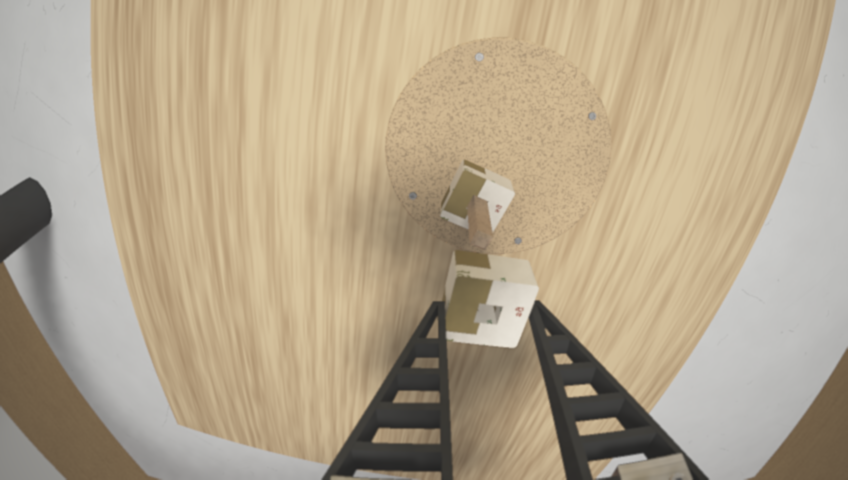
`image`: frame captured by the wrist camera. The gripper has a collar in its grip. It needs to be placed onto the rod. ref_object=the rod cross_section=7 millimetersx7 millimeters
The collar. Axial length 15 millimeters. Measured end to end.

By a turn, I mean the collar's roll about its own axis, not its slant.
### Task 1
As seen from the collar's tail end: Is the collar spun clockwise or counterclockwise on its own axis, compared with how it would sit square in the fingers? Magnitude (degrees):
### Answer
Clockwise, 10°

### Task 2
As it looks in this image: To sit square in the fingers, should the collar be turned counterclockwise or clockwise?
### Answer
Counterclockwise

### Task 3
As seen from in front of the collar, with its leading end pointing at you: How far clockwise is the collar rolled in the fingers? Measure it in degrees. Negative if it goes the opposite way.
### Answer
-10

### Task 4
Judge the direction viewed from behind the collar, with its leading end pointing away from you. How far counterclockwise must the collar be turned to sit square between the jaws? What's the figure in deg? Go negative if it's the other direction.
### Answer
10
